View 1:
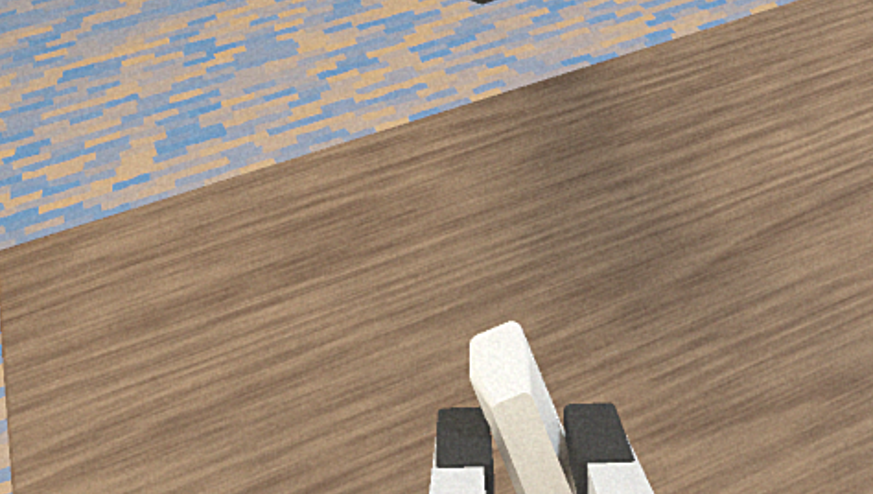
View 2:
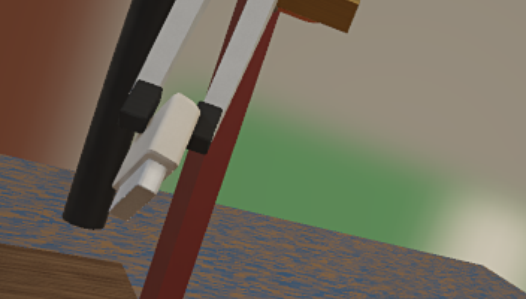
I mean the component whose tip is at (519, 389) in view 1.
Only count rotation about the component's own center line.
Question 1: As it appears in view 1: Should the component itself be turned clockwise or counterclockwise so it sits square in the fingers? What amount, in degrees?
clockwise, 21°
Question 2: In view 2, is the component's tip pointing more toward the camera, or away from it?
toward
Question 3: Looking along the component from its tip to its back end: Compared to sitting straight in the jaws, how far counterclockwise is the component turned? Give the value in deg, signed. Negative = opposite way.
-21
